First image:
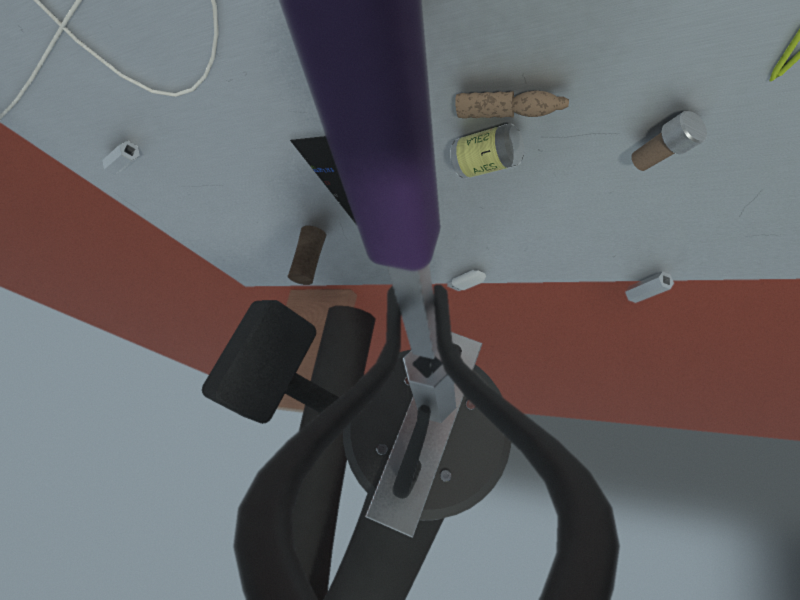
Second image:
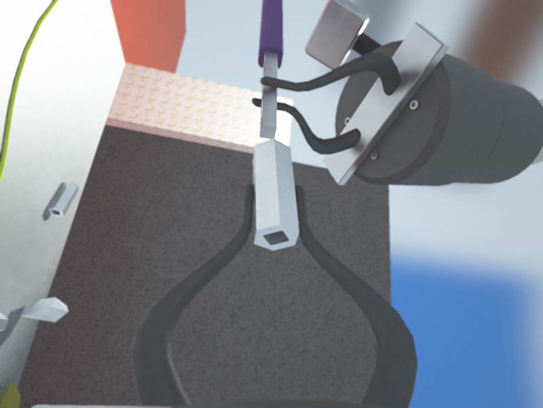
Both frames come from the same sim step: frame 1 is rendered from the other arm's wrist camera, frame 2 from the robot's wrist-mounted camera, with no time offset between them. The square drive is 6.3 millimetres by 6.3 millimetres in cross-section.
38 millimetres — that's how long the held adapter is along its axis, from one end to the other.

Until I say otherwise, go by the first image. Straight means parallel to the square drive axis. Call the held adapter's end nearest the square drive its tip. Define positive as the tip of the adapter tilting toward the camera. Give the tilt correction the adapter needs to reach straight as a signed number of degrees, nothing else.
4
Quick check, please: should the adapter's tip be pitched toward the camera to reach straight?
Yes
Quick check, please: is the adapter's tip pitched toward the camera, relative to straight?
No
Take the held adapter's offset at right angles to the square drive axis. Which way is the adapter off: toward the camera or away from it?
Toward the camera, 1.4 mm.
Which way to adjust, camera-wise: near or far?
Far.
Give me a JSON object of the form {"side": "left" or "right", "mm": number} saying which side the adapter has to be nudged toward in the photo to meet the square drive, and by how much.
{"side": "right", "mm": 0.6}
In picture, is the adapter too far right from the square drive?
No
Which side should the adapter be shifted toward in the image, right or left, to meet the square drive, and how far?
Right, 0.6 mm
